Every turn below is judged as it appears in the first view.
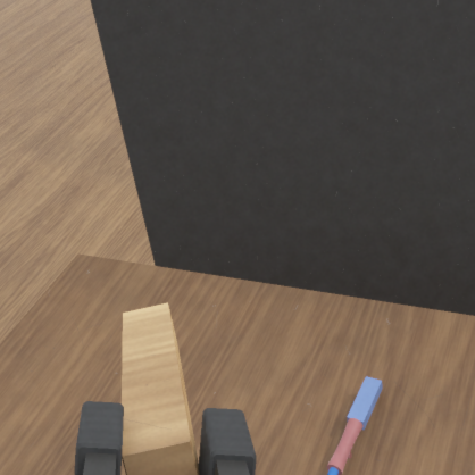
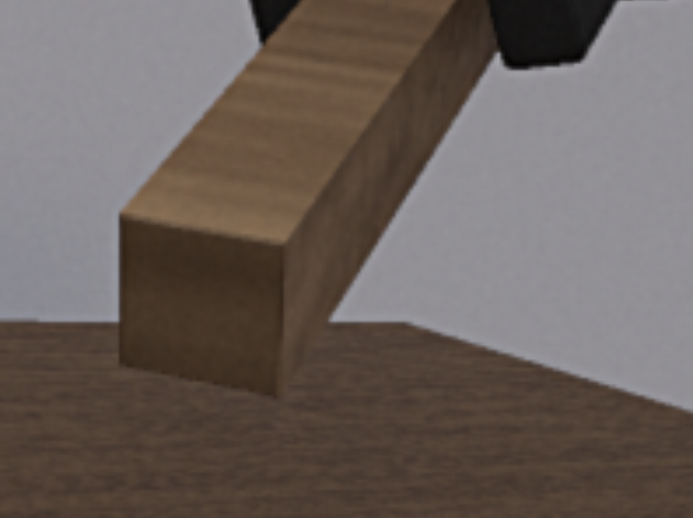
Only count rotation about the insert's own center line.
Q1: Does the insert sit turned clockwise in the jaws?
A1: No
